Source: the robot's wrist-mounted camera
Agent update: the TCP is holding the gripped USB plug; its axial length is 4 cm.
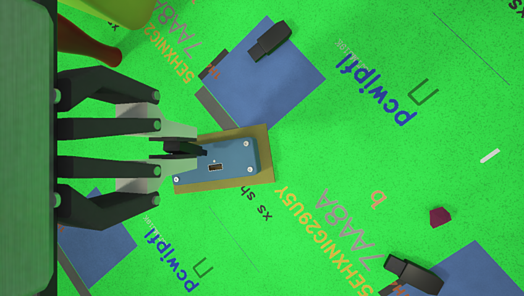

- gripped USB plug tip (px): [200, 153]
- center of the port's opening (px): [215, 167]
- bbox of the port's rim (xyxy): [208, 163, 222, 170]
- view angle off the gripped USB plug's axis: 28.2 degrees
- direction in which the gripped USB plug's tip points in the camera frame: [0.22, 0.14, 0.97]
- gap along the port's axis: 12.1 mm
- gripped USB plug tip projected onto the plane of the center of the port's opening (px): [207, 152]
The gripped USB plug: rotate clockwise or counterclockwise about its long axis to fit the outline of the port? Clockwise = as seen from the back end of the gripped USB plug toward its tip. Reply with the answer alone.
counterclockwise
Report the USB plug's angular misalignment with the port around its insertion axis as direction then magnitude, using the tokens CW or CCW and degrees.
CW 9.0
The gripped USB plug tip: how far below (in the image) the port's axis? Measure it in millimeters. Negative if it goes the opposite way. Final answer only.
-13.6
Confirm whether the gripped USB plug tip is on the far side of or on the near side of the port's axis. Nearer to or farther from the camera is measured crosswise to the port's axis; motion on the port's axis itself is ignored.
far side
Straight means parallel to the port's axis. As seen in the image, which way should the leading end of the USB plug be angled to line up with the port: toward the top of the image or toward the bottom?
top
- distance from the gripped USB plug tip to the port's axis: 14.6 mm
